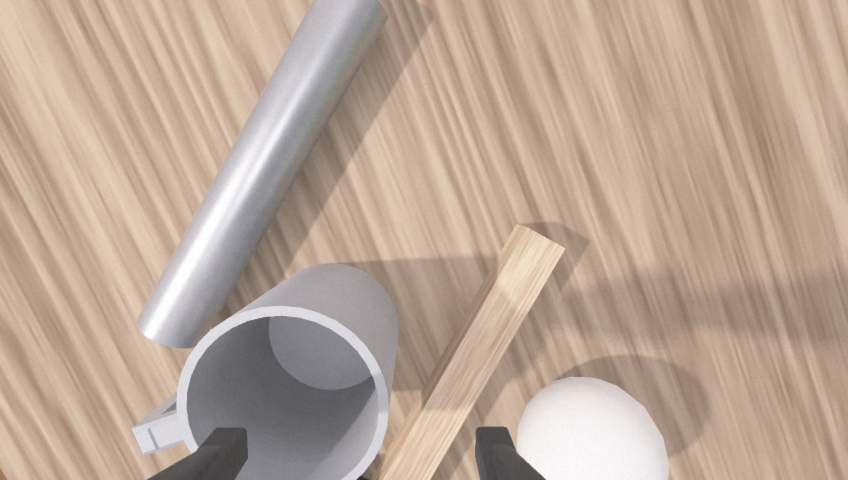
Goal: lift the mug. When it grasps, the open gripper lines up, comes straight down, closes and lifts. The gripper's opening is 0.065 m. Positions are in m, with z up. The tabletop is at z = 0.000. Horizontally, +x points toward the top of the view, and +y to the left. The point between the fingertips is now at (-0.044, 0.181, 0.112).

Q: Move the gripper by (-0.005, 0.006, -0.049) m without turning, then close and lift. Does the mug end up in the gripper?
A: Yes.
